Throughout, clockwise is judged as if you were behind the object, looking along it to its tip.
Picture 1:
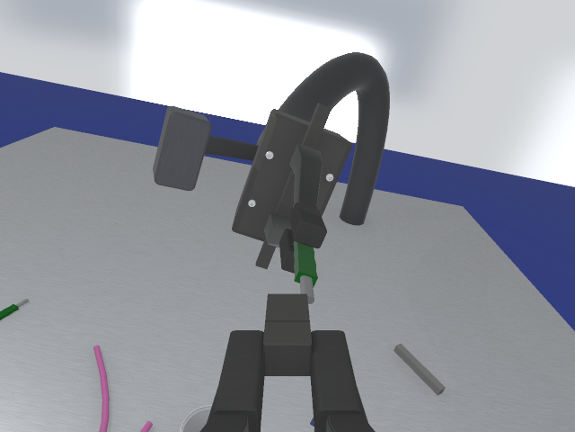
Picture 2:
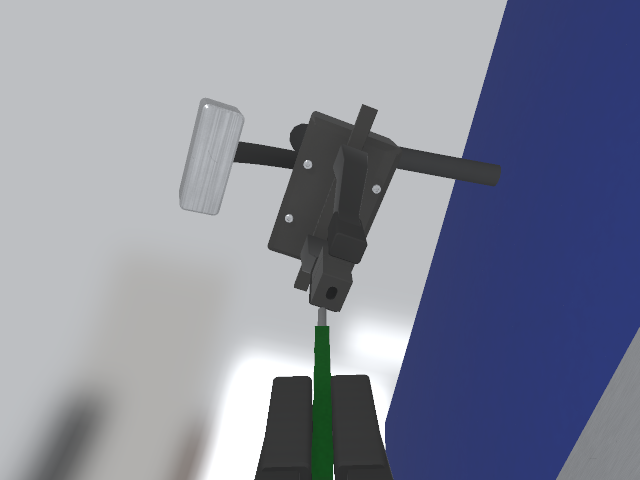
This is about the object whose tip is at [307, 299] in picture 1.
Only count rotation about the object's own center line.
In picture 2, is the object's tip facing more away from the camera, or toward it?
Away
